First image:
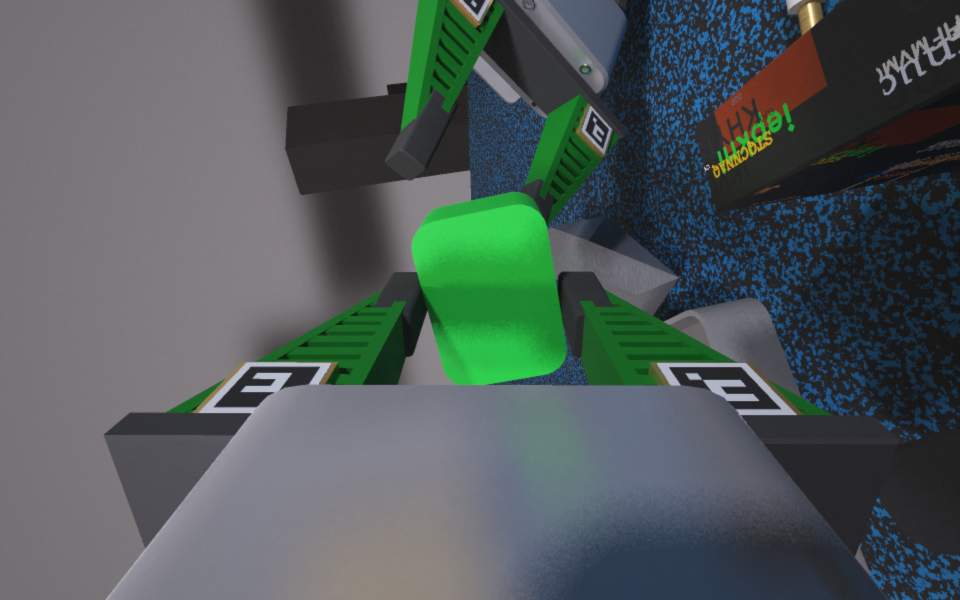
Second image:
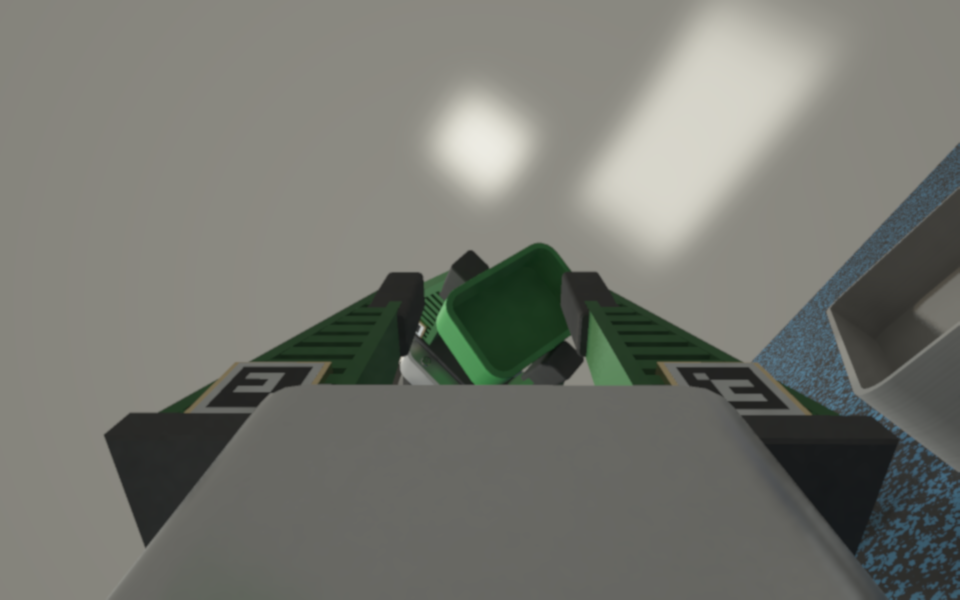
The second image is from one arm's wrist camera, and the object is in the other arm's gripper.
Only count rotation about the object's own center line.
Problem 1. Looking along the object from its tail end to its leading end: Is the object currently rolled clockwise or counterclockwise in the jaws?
counterclockwise
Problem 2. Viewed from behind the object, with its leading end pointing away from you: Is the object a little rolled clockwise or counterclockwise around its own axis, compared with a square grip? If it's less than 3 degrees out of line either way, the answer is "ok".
counterclockwise
